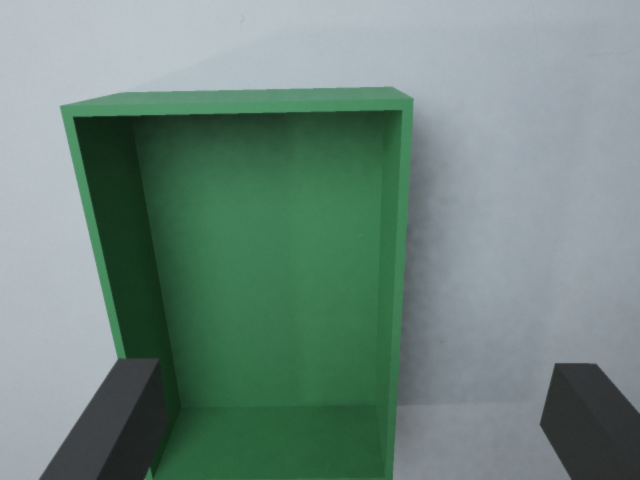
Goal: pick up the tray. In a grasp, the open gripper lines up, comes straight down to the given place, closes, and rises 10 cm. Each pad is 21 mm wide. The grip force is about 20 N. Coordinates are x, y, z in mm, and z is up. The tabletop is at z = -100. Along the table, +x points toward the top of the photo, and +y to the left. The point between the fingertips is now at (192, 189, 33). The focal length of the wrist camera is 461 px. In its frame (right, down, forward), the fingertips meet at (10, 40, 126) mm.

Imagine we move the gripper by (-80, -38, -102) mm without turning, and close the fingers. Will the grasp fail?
No.

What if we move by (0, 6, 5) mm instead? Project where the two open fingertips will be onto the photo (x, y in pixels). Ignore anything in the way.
(139, 398) and (530, 402)

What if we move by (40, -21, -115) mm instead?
(276, 151) and (496, 153)
